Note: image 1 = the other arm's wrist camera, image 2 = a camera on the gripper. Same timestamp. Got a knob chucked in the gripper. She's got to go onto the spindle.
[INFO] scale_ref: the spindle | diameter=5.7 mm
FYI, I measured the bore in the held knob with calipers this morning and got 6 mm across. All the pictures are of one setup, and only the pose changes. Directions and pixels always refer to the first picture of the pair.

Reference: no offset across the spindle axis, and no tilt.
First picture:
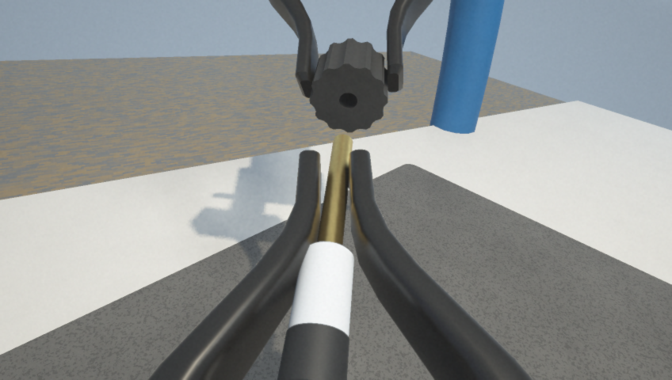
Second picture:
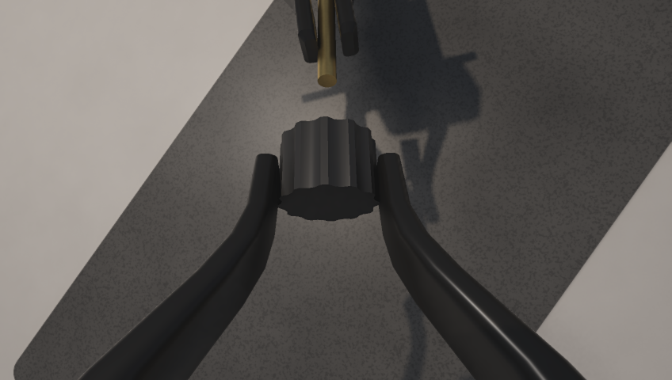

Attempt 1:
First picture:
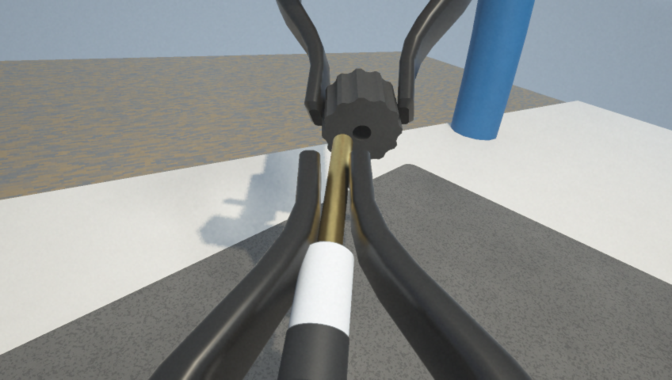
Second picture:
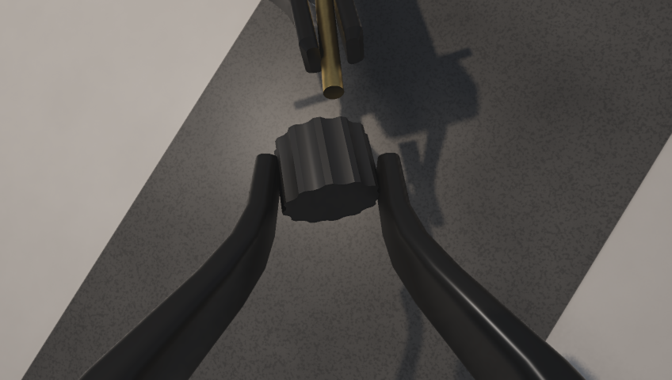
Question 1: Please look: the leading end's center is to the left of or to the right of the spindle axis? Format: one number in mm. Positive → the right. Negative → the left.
5.4
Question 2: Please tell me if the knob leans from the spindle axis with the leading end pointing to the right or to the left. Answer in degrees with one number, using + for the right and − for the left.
5
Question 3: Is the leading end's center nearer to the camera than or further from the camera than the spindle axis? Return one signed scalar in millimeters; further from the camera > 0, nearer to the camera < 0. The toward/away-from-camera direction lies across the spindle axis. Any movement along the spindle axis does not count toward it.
5.4

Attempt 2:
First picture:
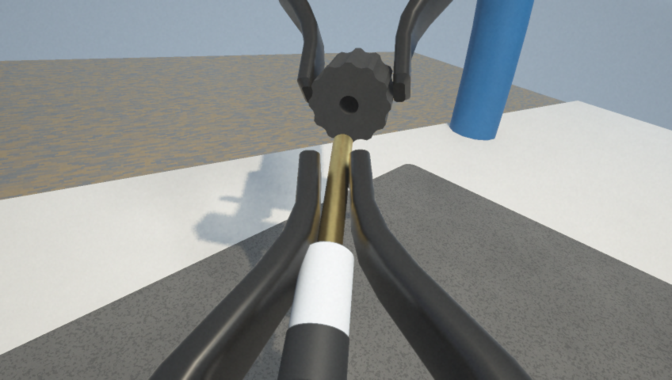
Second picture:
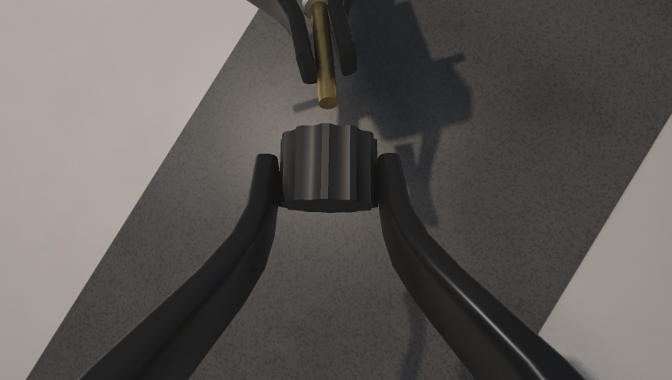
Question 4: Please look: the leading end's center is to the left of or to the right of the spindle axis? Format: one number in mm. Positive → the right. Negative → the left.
0.4
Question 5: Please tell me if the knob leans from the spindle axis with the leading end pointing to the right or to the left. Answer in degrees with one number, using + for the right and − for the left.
-8
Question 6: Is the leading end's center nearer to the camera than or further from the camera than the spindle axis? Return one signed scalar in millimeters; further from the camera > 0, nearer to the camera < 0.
-3.0

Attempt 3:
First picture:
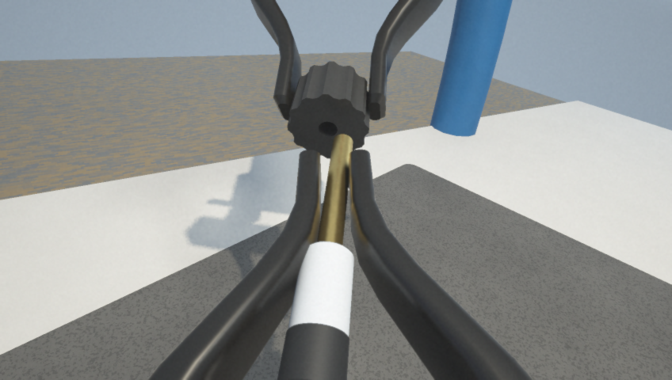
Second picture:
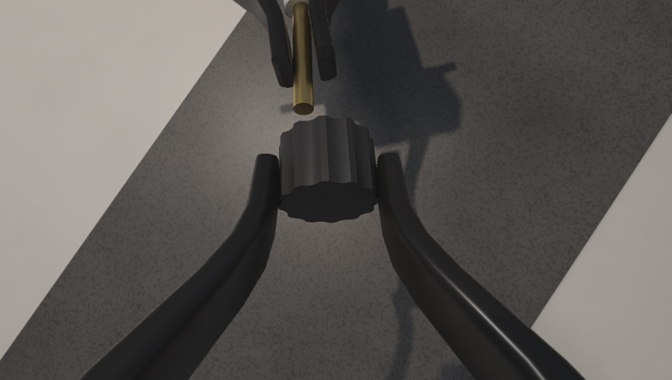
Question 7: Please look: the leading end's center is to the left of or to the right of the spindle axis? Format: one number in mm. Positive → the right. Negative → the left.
-5.1
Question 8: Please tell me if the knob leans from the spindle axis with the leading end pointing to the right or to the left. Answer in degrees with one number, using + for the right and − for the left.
1
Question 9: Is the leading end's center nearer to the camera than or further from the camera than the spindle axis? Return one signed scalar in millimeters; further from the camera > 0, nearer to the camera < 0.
4.0
